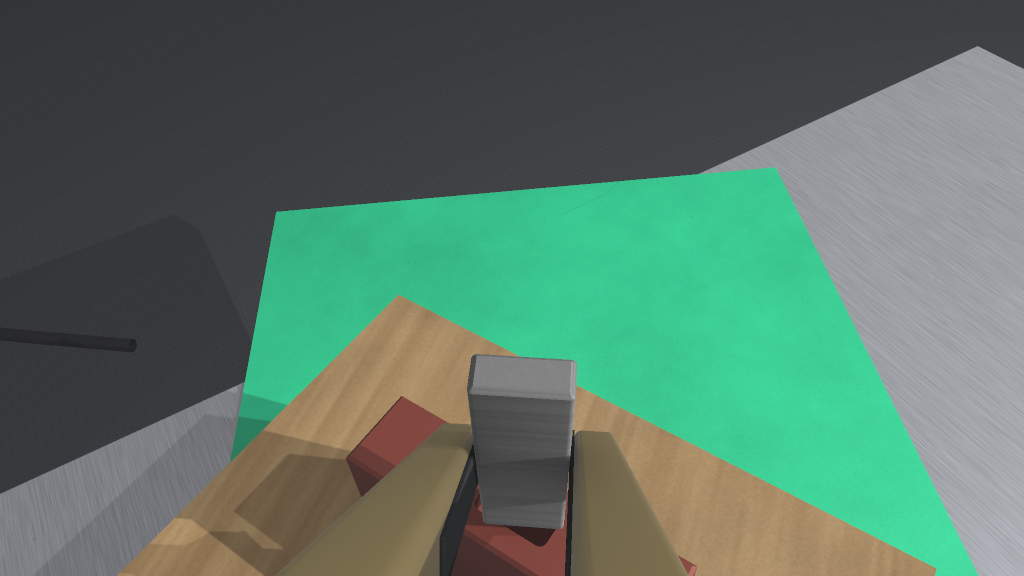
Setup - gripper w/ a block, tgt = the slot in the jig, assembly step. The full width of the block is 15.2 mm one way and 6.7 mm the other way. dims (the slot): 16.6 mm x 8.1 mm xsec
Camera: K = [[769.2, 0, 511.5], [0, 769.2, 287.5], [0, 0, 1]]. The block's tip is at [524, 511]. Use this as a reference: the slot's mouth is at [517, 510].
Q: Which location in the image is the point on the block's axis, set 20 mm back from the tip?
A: [523, 465]
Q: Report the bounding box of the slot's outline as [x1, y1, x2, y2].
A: [471, 474, 564, 549]
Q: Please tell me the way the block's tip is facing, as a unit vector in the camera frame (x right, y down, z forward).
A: [0.02, 0.62, 0.79]
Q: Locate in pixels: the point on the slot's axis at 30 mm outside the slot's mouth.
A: [510, 428]
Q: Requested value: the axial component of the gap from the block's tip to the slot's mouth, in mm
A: 3.7 mm
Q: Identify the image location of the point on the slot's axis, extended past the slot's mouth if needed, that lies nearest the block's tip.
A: [516, 501]
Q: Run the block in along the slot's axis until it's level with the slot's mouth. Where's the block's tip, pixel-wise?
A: [524, 519]
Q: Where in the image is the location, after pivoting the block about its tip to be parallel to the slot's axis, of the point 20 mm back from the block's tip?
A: [520, 457]
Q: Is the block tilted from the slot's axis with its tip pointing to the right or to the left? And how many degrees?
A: left, 1 degree
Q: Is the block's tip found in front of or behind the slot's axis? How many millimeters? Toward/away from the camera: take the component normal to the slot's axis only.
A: in front, 2.0 mm
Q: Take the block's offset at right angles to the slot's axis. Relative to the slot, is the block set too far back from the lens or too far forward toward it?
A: Too far forward toward the lens, 2.0 mm.
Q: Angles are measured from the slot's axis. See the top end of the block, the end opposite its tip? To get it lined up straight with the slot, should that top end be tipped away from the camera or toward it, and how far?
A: Away from the camera, 4 degrees.
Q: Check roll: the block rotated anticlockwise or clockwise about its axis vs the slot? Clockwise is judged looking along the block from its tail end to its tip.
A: anticlockwise
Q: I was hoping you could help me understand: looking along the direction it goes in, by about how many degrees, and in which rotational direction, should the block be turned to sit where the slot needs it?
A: 29° clockwise
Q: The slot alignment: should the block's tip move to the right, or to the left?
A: left
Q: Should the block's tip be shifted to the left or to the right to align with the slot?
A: left
